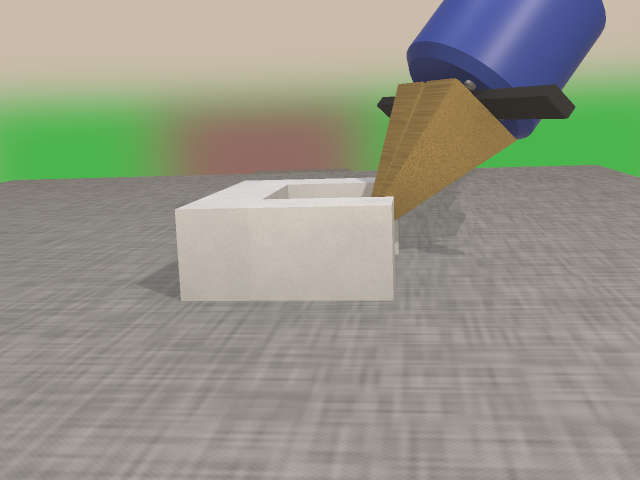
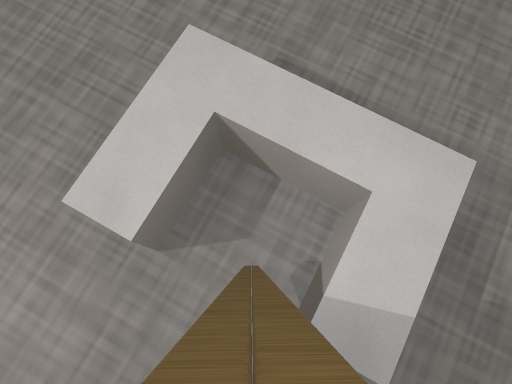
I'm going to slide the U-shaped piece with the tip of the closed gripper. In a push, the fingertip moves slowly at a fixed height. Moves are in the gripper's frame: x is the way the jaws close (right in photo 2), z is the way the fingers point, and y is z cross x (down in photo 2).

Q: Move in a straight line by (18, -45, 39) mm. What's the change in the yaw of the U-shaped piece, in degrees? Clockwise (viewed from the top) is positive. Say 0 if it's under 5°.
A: 0

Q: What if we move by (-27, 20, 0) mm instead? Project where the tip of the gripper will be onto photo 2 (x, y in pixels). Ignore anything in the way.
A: (177, 319)
